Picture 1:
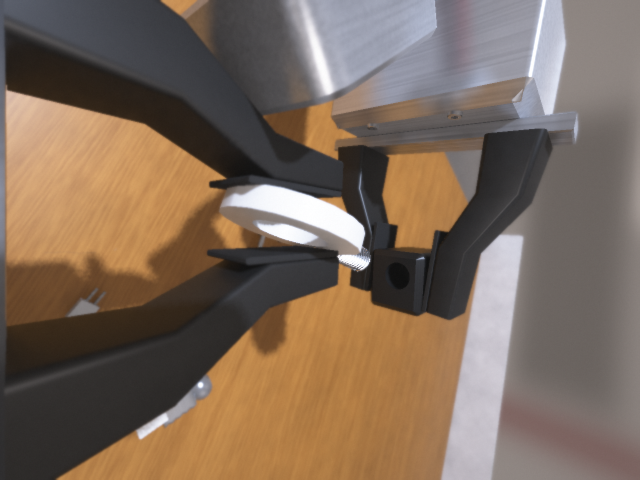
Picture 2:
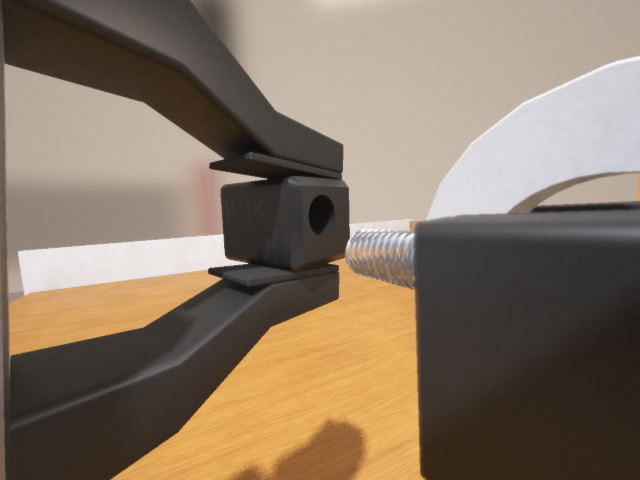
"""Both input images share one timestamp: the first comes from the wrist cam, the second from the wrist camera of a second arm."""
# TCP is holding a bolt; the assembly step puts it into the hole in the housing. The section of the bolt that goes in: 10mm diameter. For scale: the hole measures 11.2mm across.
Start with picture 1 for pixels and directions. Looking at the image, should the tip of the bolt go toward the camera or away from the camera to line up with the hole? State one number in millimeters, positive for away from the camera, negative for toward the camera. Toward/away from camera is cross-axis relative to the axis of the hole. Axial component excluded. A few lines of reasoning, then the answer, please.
Picture 1: leading end at [359, 259], hole at [397, 275]
Picture 2: leading end at [362, 251], hole at [322, 215]
Let g be the gap along the axis, d the offset away from picture 1's camera, and s the offset downward in picture 1
s ≈ -8.9 mm
In picture 1 it looks 12.0 mm out along the axis: 0.49 g + 0.87 d + 0.06 s = 12.0
In picture 2 it looks 8.6 mm out along the axis: 0.78 g + 0.2 d + 0.6 s = 8.6
Solving: g = 16.6 mm, d = 5.1 mm
Final answer: -5.1
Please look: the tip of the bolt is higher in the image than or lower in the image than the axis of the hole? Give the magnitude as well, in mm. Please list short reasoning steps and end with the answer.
Leading end at [359, 259], hole at [397, 275]
Gap along the axis ≈ 16.6 mm
Pushed straight in, it lands at [382, 256]
Its miss has a component of 21.3 px up in the image
Scale that way ≈ 2.39 px/mm
Offset = 21.3 / 2.39 = 8.9 mm
Final answer: 8.9 mm higher
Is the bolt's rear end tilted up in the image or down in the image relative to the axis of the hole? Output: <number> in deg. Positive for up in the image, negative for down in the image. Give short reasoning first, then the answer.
Leading end at [359, 259]
50 mm back along its center line: [260, 207]
If it were straight, that would be at [245, 271]
The difference has a component of 59.3 px up in the image
At about 3.8 px/mm, that's 59.3 / 3.8 = 15.6 mm
Its rear end leans asin(15.6 / 50) = 18° that way, so its leading end points down in the image
Final answer: 18
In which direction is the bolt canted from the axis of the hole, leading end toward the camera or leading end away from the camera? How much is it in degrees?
7° away
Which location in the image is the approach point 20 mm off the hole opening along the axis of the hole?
[369, 281]
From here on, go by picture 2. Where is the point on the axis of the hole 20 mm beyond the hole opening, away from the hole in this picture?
[392, 215]
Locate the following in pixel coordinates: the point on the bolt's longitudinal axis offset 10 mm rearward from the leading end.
[398, 257]
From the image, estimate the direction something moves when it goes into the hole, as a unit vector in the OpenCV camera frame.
[-0.78, -0.05, 0.63]
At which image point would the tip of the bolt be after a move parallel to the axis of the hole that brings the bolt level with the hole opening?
[305, 246]
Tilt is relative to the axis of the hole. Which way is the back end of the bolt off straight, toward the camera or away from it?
Toward the camera, by 20°.
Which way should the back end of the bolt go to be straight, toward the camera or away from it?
Away from the camera, by 20°.
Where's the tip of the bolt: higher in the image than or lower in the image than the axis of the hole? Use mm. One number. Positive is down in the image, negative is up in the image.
8.1
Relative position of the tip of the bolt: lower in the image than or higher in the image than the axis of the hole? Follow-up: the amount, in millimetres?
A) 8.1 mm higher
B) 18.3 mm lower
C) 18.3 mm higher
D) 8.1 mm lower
D
